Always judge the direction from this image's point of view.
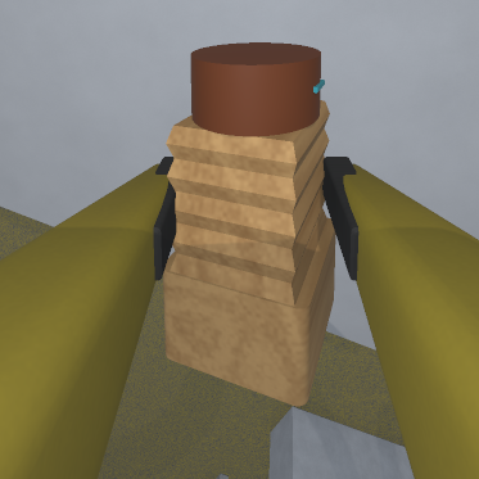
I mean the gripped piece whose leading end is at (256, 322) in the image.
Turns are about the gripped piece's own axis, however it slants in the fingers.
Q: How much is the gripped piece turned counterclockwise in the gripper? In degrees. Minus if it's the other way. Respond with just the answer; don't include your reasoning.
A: -21
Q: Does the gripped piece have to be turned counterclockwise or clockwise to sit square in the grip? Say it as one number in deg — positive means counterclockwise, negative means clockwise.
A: 21
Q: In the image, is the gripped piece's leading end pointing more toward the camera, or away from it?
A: away
